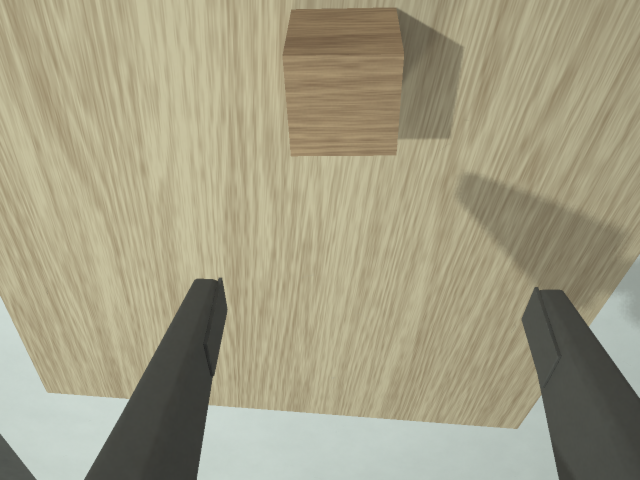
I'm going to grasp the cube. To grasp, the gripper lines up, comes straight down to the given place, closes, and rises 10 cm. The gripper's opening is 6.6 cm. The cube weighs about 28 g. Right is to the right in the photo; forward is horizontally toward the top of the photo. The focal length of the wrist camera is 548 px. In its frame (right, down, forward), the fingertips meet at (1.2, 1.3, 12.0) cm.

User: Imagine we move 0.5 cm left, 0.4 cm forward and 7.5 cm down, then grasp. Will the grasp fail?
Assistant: Yes

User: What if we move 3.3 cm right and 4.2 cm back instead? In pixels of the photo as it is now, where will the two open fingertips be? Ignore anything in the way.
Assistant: (364, 397) and (610, 406)

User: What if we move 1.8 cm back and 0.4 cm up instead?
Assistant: (231, 356) and (512, 365)
